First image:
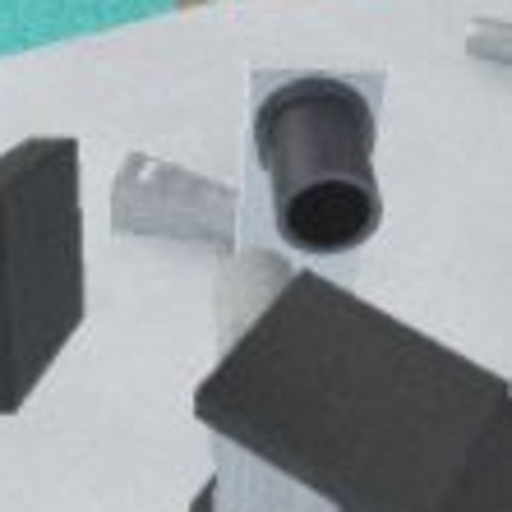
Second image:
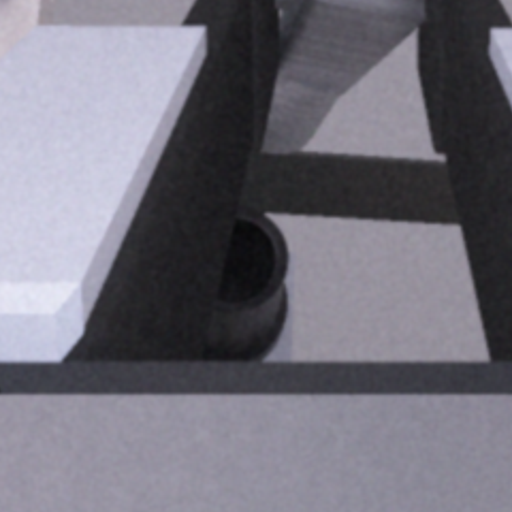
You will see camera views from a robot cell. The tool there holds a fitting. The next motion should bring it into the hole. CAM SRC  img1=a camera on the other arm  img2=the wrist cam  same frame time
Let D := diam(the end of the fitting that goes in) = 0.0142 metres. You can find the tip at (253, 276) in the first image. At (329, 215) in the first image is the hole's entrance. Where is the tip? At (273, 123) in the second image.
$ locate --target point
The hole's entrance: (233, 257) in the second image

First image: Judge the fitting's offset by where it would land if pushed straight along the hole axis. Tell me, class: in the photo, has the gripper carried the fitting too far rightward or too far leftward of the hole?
It has carried it too far leftward.
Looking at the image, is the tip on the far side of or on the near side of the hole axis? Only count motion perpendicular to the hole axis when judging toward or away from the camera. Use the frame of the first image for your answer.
near side
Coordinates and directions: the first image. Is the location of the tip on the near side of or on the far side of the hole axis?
near side
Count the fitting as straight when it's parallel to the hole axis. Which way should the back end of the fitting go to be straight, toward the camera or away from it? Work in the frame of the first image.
Away from the camera, by 11°.
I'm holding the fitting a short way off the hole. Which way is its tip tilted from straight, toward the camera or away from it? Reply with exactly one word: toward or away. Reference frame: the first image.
away
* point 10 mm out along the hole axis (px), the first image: (335, 250)
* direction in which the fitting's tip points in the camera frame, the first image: [-0.17, -0.46, 0.87]
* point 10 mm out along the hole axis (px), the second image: (236, 234)
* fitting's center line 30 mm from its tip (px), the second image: (327, 31)
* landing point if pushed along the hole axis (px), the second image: (263, 179)
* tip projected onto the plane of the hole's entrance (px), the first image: (245, 195)
